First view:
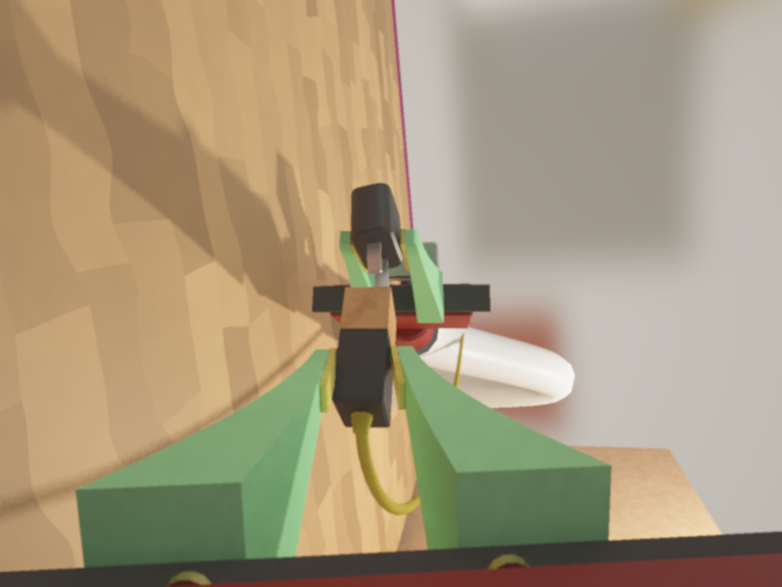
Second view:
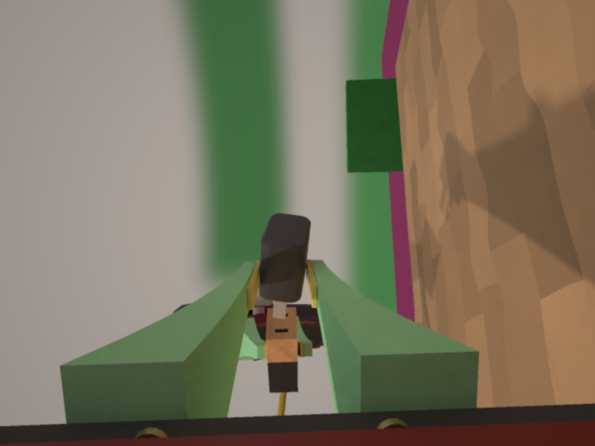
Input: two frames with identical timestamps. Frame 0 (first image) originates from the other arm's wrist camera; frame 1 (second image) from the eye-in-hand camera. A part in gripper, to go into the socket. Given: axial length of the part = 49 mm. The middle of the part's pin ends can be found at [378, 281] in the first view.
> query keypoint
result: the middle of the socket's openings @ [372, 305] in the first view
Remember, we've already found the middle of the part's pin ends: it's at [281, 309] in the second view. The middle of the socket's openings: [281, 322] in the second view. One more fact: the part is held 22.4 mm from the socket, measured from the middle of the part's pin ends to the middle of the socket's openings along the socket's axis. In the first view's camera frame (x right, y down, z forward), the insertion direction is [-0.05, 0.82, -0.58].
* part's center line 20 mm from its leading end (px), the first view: [377, 247]
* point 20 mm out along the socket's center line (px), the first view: [375, 266]
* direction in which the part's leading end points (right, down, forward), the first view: [0.04, 0.81, -0.58]
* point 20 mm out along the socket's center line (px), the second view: [280, 296]
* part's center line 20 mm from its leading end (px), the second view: [283, 278]
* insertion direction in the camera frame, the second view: [0.01, 0.87, 0.49]
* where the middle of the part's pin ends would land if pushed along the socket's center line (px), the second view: [282, 340]
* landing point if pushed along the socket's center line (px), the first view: [374, 322]
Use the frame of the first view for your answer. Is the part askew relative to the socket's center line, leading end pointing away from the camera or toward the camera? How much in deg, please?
toward, 1°
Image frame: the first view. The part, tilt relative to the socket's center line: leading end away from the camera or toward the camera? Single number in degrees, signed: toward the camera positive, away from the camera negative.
1
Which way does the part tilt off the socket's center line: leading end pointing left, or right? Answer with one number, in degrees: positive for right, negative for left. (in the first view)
5
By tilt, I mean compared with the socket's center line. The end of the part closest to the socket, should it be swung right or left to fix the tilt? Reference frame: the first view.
It should be swung left.
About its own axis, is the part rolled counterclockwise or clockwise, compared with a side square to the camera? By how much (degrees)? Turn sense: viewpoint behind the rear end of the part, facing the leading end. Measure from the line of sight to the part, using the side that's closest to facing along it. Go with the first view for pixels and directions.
clockwise, 14°
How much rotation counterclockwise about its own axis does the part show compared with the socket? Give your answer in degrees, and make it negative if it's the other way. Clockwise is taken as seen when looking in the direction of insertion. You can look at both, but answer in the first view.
-9
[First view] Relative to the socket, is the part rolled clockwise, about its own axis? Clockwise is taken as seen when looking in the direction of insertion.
yes
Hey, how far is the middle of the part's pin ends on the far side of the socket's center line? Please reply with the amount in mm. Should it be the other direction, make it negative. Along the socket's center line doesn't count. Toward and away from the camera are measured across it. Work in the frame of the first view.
13.4
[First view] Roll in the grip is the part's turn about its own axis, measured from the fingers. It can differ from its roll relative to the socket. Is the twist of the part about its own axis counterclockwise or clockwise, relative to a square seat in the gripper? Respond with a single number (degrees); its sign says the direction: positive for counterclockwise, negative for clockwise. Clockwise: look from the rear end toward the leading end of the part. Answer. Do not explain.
-9
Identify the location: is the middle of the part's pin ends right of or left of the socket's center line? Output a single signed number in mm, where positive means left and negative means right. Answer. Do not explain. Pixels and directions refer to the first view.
-1.8
